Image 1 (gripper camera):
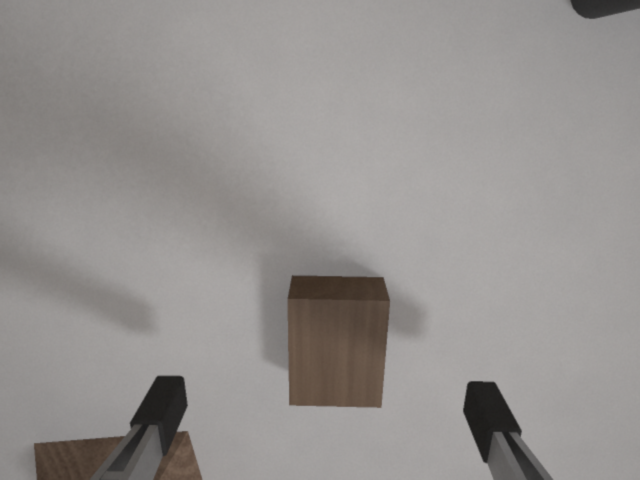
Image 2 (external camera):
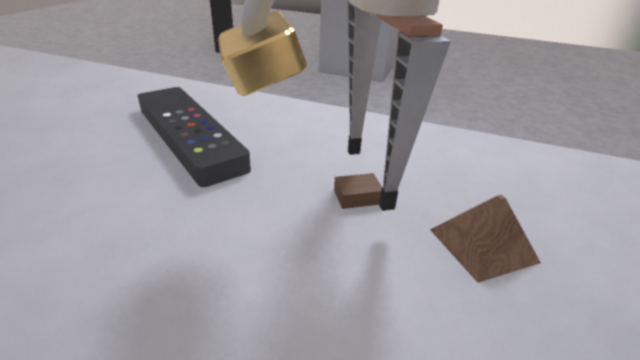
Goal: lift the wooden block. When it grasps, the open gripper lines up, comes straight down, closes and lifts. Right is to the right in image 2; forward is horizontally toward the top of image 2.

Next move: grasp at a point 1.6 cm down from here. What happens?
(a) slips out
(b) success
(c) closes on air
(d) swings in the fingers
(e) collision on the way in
b
